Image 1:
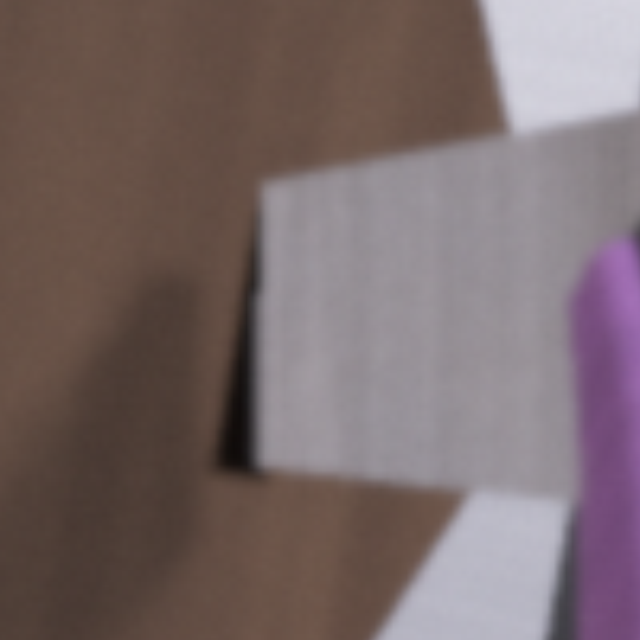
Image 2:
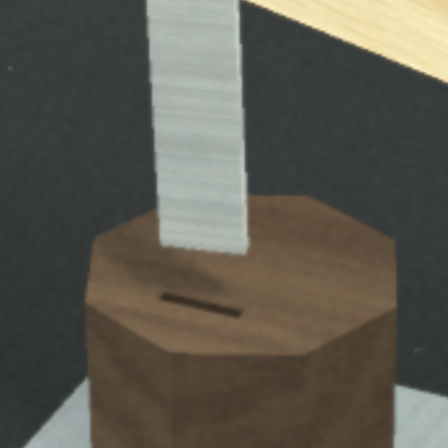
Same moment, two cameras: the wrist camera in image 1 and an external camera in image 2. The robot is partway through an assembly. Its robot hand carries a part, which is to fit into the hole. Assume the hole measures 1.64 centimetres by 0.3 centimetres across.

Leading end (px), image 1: (283, 324)
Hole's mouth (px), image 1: (262, 340)
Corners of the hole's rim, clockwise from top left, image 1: (261, 200), (311, 209), (263, 479), (213, 470)
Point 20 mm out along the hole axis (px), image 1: (329, 332)
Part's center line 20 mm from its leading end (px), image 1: (373, 321)
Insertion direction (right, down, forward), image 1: [0.04, -0.01, 1.00]
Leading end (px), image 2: (204, 246)
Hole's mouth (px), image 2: (200, 303)
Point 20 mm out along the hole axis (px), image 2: (198, 210)
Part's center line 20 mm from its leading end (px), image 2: (199, 154)
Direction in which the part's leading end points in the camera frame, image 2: [0.08, 0.85, 0.52]
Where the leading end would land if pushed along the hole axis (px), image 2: (205, 301)
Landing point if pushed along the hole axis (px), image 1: (245, 329)
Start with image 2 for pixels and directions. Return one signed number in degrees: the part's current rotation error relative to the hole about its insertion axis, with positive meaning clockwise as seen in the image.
-10
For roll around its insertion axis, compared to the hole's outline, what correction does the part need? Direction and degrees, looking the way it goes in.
Clockwise 10°
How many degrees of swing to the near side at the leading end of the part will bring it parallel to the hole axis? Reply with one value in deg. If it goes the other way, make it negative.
2
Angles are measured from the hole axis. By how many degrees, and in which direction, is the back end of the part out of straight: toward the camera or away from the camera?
2°, toward the camera
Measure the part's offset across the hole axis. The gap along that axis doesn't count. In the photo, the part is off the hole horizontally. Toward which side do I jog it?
The left side
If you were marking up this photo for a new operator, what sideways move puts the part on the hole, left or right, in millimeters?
Left, 0.9 mm
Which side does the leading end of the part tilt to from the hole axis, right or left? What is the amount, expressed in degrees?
1° right
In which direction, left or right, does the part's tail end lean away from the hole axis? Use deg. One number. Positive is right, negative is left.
-1
